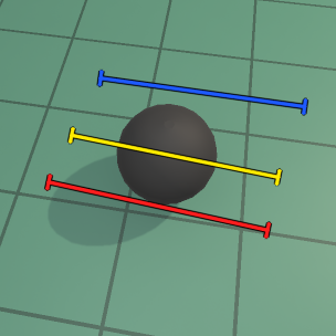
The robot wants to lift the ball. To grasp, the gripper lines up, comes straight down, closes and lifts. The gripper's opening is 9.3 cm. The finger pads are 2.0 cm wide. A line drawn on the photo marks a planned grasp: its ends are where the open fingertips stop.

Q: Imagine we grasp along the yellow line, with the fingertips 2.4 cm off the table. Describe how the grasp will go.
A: It's held firmly, and lifts cleanly.
